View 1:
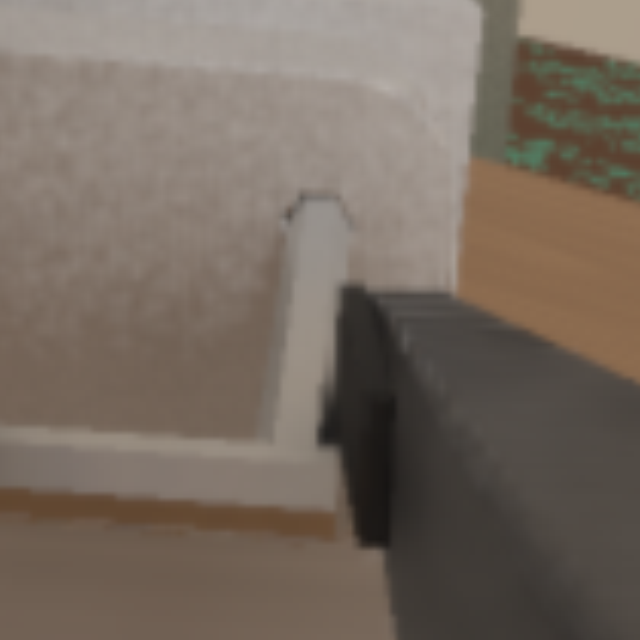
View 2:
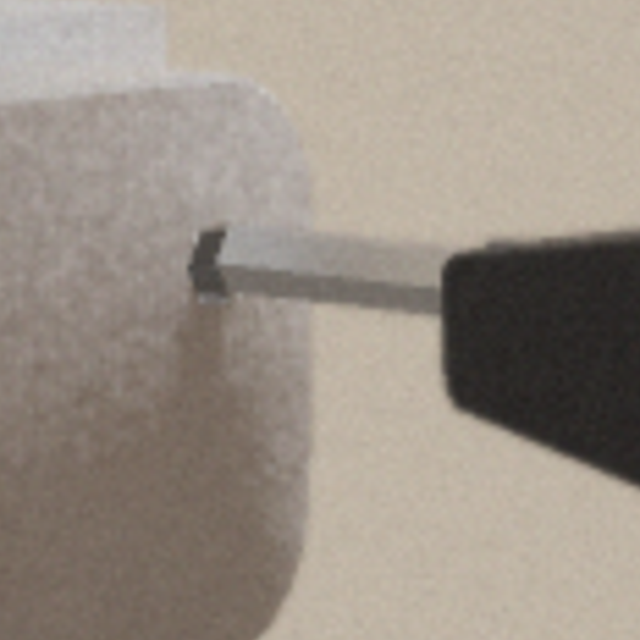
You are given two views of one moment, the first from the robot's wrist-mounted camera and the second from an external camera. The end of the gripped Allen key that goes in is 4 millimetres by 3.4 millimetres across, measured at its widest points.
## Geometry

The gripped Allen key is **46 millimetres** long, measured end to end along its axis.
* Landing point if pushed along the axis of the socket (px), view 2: x=216, y=255
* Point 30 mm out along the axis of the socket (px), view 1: x=361, y=390
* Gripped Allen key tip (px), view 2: x=238, y=257
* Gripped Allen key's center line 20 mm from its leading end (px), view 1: x=309, y=320
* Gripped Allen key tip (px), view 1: x=319, y=223
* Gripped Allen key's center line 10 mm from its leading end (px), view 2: x=376, y=273
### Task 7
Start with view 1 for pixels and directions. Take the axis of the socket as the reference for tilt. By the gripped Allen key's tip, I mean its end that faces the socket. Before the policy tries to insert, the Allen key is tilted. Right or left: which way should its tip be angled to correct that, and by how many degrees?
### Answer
Left, 6 degrees
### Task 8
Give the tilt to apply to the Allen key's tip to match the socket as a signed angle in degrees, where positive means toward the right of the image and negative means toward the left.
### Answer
-6°
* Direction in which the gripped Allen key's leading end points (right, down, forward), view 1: [0.12, -0.11, 0.99]
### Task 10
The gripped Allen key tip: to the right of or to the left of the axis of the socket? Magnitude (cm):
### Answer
0.02 cm right
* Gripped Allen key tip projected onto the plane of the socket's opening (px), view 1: x=317, y=216
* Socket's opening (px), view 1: x=317, y=224
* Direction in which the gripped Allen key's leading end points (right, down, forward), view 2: [-0.75, -0.07, 0.66]
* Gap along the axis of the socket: 0.15 cm
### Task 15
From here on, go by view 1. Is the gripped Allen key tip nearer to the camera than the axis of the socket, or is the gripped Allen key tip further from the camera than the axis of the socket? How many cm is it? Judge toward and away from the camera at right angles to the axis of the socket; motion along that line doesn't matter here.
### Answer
0.05 cm nearer
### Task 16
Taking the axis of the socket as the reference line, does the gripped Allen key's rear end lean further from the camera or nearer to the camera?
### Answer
Nearer
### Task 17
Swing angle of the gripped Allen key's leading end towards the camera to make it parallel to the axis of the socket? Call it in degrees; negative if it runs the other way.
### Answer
2
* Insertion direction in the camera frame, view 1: [0.01, -0.12, 0.99]
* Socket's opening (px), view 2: x=216, y=265
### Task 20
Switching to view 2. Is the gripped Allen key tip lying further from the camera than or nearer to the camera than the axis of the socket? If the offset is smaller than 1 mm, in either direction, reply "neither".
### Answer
neither
